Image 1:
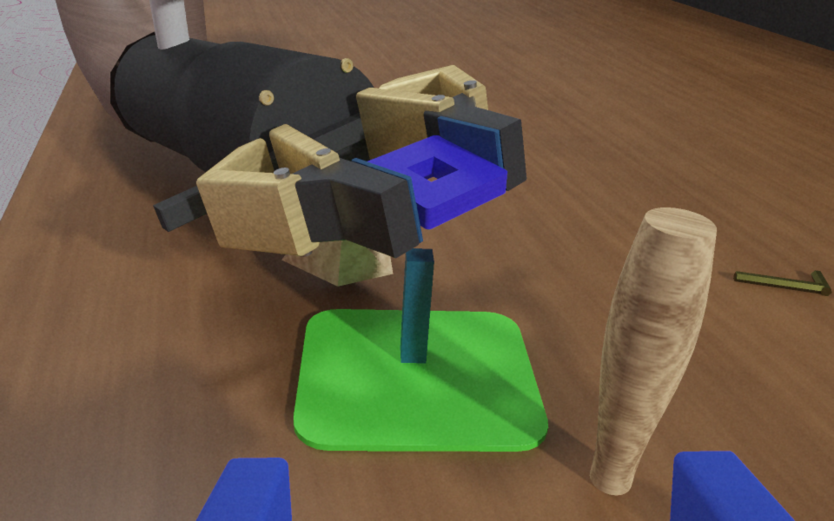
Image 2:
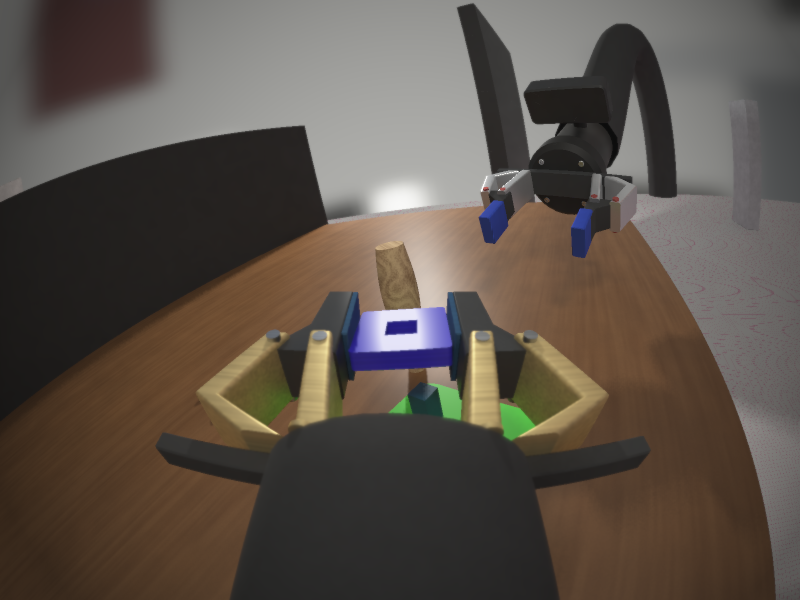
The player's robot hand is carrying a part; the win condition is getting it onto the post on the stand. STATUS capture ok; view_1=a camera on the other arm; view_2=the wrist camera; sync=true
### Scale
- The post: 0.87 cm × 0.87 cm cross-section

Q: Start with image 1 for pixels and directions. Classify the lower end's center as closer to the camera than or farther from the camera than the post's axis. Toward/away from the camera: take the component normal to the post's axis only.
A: Farther
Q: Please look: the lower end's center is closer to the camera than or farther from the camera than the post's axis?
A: Farther
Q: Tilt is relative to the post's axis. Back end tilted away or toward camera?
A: toward
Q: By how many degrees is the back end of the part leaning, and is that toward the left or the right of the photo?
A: 3°, toward the left.
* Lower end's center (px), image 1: (432, 189)
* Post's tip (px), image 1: (419, 254)
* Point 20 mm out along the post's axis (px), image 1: (423, 198)
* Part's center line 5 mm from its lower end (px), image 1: (432, 175)
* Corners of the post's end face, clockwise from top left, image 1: (405, 248), (432, 248), (434, 262), (406, 261)
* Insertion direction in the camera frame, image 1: [-0.06, 0.87, 0.50]
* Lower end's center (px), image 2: (403, 345)
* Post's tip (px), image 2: (422, 391)
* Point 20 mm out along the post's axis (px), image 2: (412, 349)
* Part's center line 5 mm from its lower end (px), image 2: (402, 333)
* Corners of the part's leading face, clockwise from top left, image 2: (365, 328), (445, 323), (453, 366), (351, 371)
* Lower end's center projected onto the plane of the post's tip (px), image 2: (414, 391)
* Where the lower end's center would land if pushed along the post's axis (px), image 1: (427, 252)
